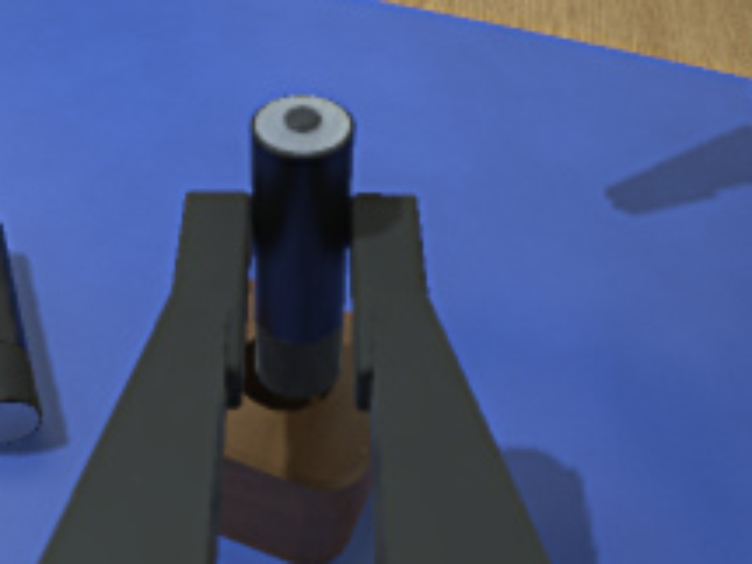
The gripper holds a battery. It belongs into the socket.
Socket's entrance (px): [285, 370]
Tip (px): [298, 366]
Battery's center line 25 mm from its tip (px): [300, 257]
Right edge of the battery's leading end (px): [341, 370]
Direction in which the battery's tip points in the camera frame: [-0.02, 0.81, 0.59]
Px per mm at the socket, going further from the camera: 4.7
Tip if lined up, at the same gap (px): [286, 363]
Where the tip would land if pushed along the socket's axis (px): [297, 373]
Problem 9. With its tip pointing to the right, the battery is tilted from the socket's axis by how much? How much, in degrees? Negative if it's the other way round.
5
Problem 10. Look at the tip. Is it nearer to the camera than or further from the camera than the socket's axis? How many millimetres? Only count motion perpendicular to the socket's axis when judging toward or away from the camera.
0 mm
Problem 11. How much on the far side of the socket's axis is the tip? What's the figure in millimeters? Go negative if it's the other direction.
0
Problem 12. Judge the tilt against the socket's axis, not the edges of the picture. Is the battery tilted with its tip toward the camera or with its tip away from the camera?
It's tilted 3° with its tip toward the camera.
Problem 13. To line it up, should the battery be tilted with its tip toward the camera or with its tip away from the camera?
Tilt it 3° with its tip away from the camera.
